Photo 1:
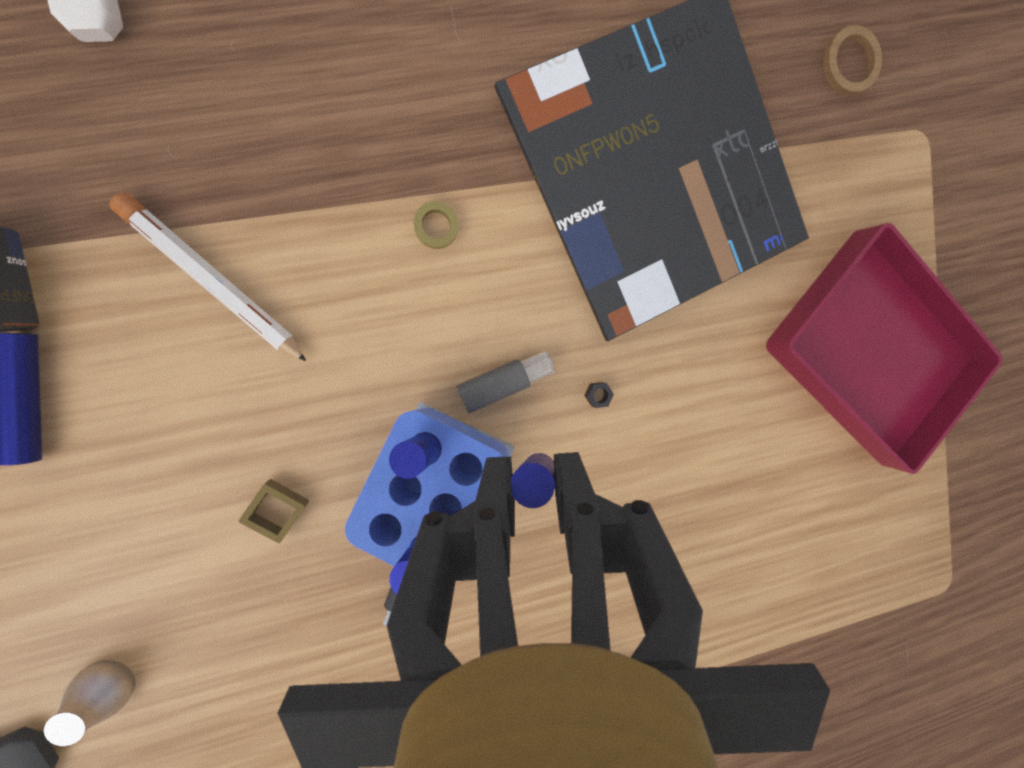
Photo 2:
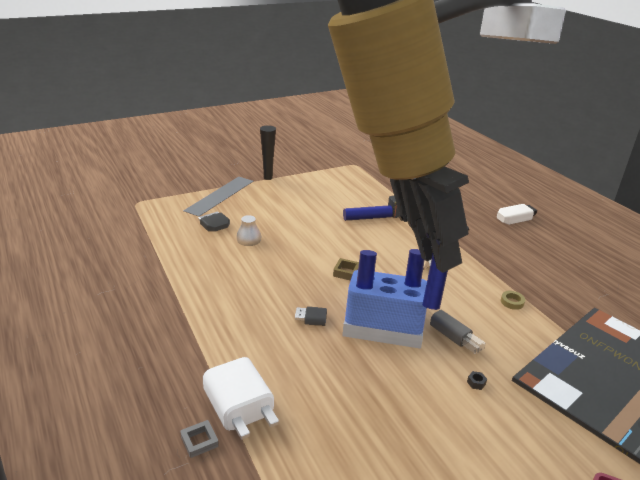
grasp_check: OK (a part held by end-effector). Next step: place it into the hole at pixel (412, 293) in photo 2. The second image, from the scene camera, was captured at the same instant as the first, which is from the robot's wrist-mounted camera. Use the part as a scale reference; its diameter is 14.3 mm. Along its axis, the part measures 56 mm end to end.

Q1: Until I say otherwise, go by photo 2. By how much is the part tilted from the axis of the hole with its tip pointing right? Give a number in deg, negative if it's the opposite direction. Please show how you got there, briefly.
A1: Tip at (431, 306)
30 mm back along its center line: (438, 270)
If it were straight, that would be at (436, 271)
The difference has a component of 1.7 px right
At about 1.3 px/mm, that's 1.7 / 1.3 = 1.3 mm
Its tail end leans asin(1.3 / 30) = 2° that way, so its tip points left
Answer: -2
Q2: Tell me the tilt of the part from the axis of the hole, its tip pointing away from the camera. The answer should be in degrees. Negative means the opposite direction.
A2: -6
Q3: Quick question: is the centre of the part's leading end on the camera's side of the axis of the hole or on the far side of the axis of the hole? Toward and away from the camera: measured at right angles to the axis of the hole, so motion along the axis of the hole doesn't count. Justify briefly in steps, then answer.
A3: Photo 2: tip at (431, 306), hole at (412, 293)
Photo 1: tip at (539, 469), hole at (465, 469)
Let g be the gap along the axis, d the offset away from photo 2's camera, and s the offset to the right in photo 2
s ≈ 16.8 mm
In photo 2 it looks -8.0 mm out along the axis: 0.92 g + 0.38 d - 0.01 s = -8.0
In photo 1 it looks 26.1 mm across the axis (right is positive): -0.99 d - 0.12 s = 26.1
Solving: g = 3.2 mm, d = -28.4 mm
Answer: camera's side
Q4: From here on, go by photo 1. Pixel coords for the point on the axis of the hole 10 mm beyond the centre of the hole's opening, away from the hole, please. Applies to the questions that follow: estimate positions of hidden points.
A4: (462, 473)
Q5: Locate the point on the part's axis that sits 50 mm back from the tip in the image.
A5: (533, 483)
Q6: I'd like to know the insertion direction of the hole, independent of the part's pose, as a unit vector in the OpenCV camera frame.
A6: [0.03, 0.00, 1.00]
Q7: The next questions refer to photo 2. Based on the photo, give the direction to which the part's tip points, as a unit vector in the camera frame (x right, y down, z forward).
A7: [-0.15, 0.96, 0.23]
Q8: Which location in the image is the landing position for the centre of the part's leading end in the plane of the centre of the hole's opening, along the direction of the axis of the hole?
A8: (430, 309)
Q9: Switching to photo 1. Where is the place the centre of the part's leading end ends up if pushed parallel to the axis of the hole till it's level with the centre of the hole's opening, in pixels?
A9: (539, 467)
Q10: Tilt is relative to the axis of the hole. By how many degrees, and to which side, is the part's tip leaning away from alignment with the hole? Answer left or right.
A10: 4 degrees, right
